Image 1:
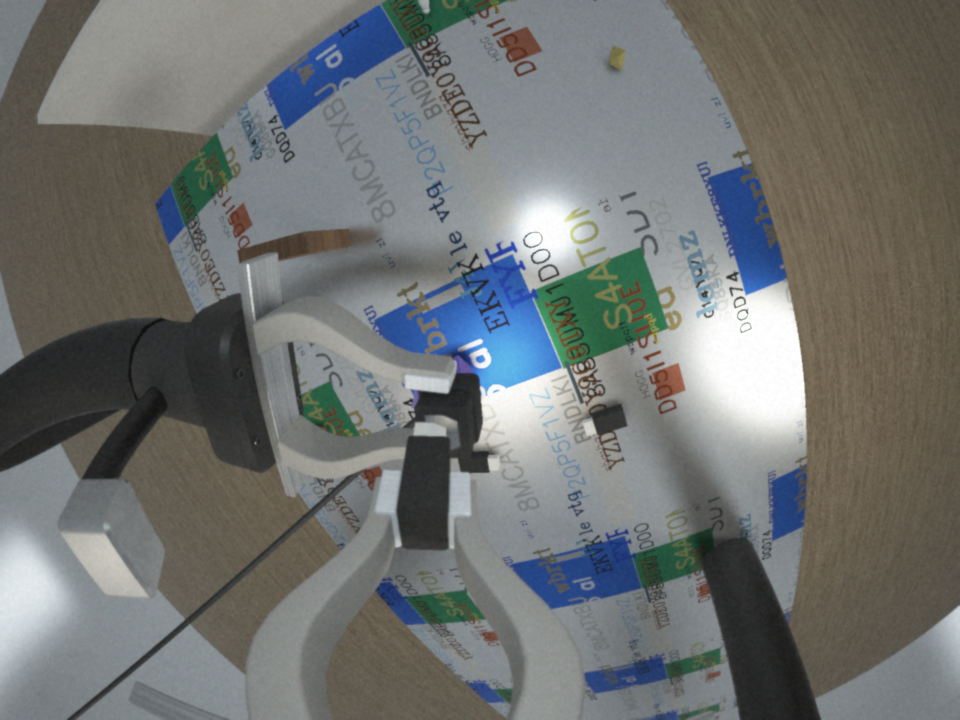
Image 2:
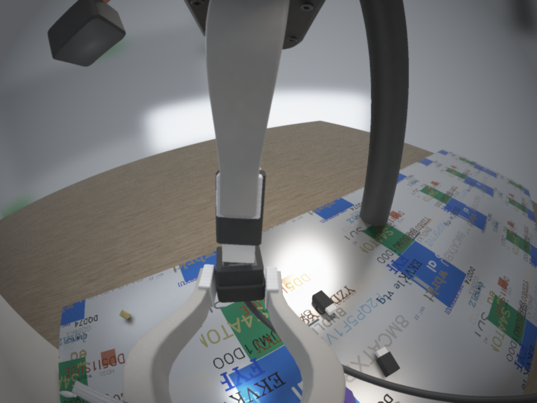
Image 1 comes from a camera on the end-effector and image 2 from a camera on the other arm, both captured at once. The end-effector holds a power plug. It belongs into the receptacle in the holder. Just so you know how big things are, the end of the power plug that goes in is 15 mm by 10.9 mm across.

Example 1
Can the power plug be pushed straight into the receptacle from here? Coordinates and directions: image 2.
No. Swing the power plug's rear end 2.8° to the left and 10.5° toward the viewer, pivoting on its tip. Turn it 6.6° anticlockwise, as seen from its rear end. Move the power plug 3.5 mm away from the viewer. Then push it straight in.
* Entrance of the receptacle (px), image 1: x=442, y=433
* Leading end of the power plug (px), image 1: x=431, y=438
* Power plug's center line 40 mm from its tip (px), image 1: x=424, y=525
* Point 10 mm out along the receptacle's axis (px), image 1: x=436, y=449
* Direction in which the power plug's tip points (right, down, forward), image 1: [-0.03, -0.48, 0.87]
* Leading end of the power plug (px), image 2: x=238, y=256
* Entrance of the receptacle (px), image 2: x=238, y=257
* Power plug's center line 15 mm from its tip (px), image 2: x=239, y=229
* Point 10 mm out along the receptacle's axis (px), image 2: x=238, y=242
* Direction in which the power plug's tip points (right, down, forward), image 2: [-0.07, 0.94, 0.32]
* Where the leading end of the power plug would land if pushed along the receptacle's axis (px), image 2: x=239, y=262
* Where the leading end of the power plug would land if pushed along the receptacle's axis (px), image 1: x=433, y=432
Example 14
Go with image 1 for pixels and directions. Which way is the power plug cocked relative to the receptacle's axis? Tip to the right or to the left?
Left
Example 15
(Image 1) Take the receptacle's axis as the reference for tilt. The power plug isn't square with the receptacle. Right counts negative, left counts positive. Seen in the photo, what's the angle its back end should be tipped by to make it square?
10.8°
